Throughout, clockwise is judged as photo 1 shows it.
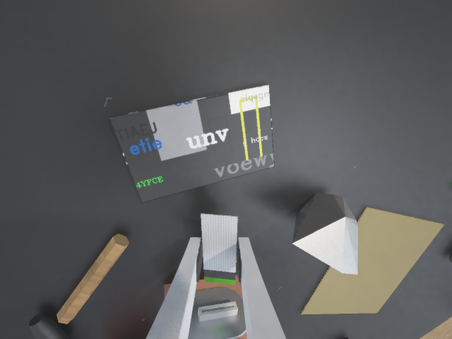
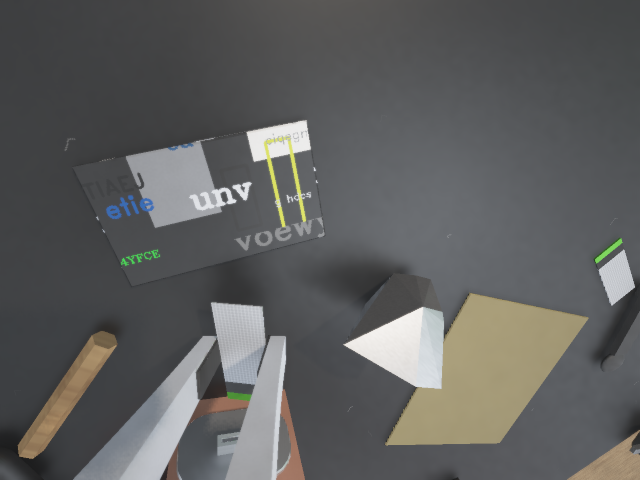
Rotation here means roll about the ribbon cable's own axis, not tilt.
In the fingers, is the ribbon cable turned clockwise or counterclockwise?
clockwise
